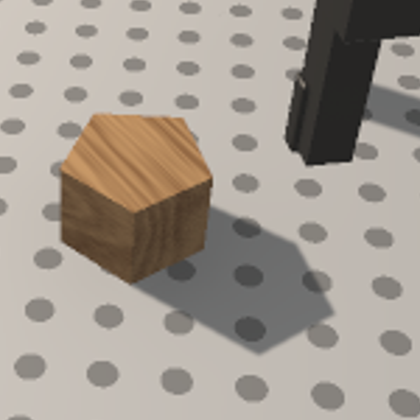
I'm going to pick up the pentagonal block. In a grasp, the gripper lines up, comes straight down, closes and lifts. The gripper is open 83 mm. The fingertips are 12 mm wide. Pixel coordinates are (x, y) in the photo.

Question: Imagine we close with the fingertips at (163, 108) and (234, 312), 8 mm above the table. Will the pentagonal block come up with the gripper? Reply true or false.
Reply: true
